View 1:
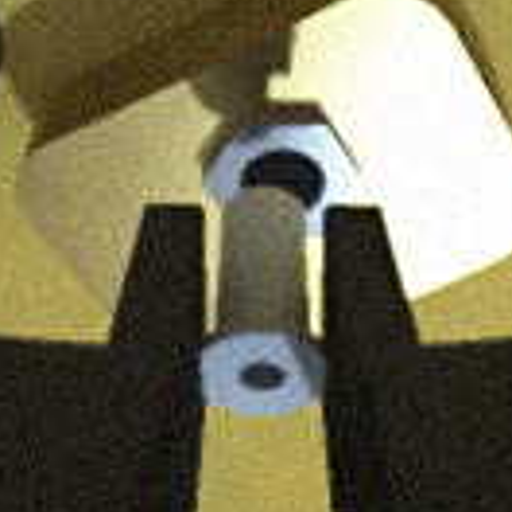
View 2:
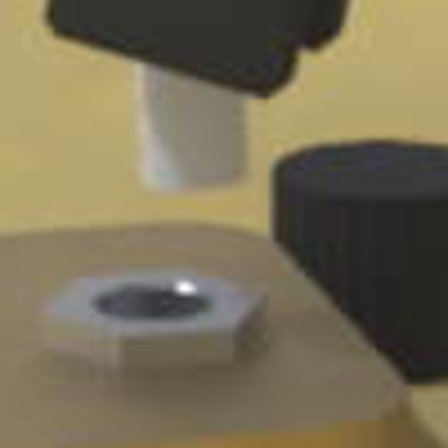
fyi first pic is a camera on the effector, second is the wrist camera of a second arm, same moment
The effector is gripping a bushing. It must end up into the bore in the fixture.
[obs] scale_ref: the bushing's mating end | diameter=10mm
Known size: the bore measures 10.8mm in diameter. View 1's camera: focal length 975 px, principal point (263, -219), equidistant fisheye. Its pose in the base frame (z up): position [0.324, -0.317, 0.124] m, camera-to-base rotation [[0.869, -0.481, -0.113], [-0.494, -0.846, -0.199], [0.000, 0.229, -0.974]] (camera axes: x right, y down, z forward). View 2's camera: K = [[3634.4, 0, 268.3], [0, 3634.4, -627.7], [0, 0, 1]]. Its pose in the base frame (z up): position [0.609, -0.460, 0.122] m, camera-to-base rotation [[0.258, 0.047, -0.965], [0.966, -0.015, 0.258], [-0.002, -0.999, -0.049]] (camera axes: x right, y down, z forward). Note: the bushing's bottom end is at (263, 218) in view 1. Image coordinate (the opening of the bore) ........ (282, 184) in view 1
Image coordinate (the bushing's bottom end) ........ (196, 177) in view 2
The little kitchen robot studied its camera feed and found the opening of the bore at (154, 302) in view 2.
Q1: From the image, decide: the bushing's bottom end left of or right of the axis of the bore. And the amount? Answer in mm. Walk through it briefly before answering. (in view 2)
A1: Leading end at (196, 177), bore at (154, 302)
Gap along the axis ≈ 11.2 mm
Pushed straight in, it lands at (196, 296)
Its miss has a component of 41.9 px right
Scale that way ≈ 10.84 px/mm
Offset = 41.9 / 10.84 = 3.9 mm
Answer: Right, 3.9 mm
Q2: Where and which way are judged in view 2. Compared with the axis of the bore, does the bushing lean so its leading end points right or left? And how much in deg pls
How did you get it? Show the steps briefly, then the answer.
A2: Leading end at (196, 177)
10 mm back along its center line: (190, 69)
If it were straight, that would be at (195, 70)
The difference has a component of 5.0 px left
At about 10.85 px/mm, that's 5.0 / 10.85 = 0.5 mm
Its tail end leans asin(0.5 / 10) = 3° that way, so its leading end points right
Answer: Right, 3°
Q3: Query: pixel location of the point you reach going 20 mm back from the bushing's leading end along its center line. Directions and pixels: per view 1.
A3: (262, 343)
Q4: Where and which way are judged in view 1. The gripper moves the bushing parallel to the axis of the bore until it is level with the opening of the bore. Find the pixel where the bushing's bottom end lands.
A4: (263, 164)
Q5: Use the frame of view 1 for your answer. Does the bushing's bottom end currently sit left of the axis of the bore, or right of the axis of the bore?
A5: Left
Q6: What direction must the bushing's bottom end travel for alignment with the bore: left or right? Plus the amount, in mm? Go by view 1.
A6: Right, 2.4 mm
